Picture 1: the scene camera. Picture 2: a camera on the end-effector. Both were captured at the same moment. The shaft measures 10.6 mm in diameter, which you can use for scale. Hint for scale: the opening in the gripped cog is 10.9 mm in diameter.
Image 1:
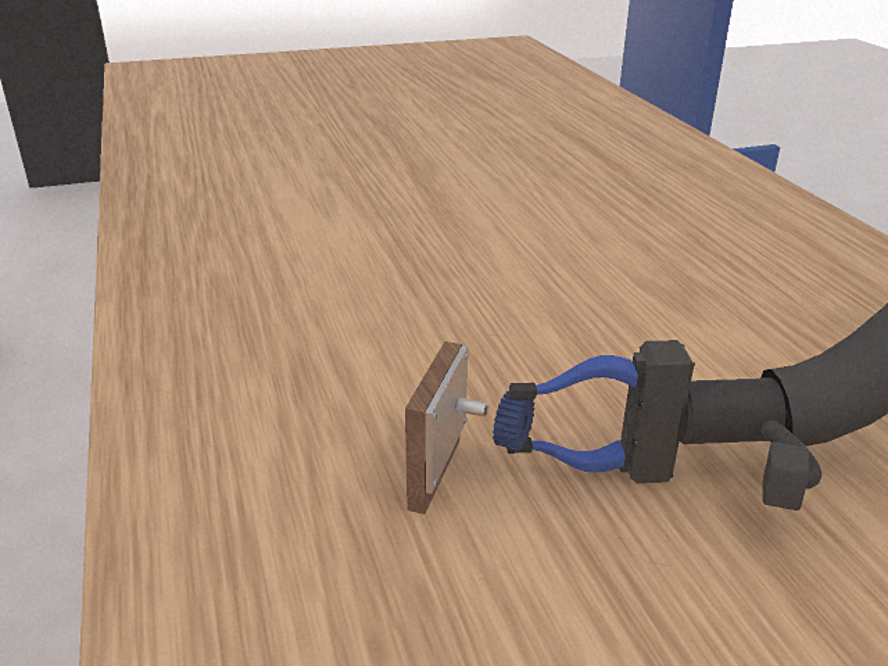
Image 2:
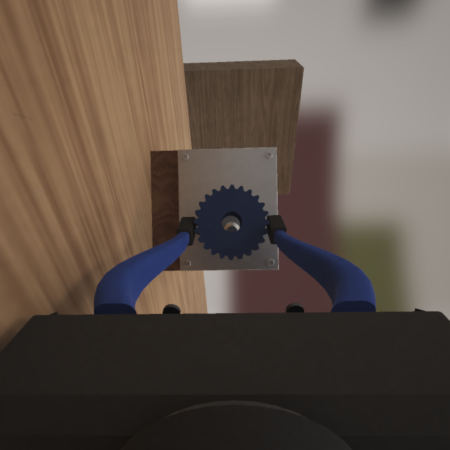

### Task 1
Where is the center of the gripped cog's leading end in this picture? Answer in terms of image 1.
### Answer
[503, 417]
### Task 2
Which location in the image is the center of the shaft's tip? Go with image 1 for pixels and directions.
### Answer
[488, 410]
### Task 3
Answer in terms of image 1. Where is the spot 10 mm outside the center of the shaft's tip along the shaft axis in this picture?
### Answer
[501, 412]
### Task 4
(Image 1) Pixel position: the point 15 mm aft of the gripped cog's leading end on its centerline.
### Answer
[523, 422]
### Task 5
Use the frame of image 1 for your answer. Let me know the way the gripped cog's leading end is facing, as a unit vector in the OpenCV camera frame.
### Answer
[-0.91, -0.20, 0.36]
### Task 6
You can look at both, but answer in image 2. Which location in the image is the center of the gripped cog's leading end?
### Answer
[230, 224]
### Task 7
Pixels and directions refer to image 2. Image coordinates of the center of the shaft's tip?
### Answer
[231, 231]
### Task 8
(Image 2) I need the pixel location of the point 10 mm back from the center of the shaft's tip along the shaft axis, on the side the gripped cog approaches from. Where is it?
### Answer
[232, 232]
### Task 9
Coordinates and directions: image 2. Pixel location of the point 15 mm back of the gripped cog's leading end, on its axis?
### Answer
[231, 222]
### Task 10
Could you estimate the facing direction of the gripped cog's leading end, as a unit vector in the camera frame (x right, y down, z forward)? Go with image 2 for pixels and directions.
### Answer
[0.00, 0.12, 0.99]
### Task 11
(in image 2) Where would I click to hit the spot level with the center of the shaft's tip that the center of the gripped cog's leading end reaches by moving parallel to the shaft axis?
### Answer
[230, 224]
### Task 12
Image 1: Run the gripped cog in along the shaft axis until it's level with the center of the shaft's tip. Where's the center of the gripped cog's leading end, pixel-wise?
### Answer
[486, 414]
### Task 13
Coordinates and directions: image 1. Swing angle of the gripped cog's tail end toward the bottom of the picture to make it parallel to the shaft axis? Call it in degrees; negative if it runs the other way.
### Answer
-3
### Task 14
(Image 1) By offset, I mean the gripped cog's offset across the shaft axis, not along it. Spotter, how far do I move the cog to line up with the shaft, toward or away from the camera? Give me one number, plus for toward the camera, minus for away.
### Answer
-2.9 mm
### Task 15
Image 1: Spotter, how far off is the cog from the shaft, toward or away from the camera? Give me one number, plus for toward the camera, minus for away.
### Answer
+2.9 mm
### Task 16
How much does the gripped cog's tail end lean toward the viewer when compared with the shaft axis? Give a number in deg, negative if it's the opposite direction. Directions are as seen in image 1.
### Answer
+7
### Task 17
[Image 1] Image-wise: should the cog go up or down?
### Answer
Up
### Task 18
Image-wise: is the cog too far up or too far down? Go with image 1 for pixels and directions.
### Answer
Too far down
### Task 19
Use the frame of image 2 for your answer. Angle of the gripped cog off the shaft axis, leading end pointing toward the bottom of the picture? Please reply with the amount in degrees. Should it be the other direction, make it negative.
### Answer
+7
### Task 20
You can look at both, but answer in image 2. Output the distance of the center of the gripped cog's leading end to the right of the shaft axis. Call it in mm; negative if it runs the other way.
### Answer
-0.8
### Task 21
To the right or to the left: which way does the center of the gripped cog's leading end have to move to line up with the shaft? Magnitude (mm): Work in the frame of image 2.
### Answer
Right, 0.8 mm
